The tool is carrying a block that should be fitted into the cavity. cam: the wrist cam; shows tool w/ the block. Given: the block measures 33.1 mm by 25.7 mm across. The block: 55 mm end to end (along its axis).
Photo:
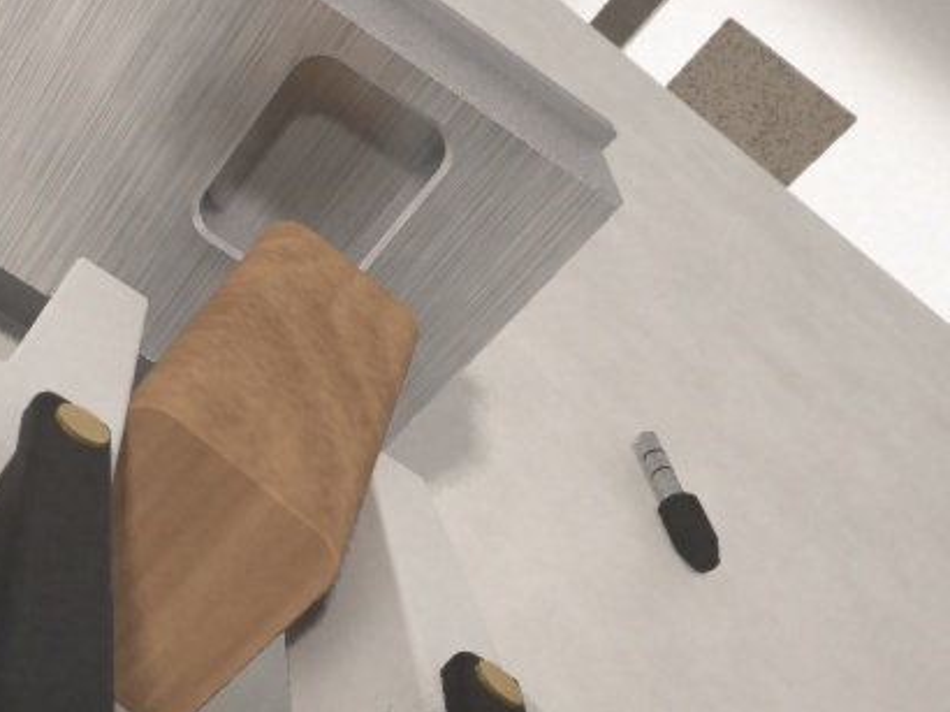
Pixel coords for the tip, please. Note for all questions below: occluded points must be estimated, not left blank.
(286, 350)
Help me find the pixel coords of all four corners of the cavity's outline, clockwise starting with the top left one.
(311, 43), (460, 146), (324, 309), (185, 219)
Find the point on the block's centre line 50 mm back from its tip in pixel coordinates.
(169, 549)
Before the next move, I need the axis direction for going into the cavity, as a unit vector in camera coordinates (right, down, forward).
[0.14, -0.50, 0.85]
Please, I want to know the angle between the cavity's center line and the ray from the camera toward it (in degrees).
23 degrees
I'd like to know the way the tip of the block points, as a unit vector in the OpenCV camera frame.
[0.30, -0.38, 0.87]
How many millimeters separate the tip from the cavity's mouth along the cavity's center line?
23 mm
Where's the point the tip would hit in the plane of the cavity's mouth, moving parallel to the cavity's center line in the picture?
(297, 275)
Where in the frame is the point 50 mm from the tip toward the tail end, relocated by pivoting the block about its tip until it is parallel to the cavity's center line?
(246, 604)
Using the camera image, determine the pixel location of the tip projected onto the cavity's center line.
(308, 251)
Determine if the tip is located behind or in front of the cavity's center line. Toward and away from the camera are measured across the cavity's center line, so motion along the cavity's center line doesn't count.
behind
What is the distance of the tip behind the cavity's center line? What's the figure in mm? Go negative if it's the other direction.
16
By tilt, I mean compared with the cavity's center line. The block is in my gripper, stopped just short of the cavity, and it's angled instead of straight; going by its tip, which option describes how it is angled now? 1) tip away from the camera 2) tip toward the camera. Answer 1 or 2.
1
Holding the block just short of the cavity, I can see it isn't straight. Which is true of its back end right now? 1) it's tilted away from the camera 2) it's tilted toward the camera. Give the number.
2
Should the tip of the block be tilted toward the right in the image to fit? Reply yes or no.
no
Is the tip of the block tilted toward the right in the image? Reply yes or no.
yes
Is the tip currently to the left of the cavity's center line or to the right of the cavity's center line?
left
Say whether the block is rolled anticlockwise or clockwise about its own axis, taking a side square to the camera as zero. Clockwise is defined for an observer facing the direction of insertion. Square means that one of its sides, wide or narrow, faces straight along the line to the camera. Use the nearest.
clockwise
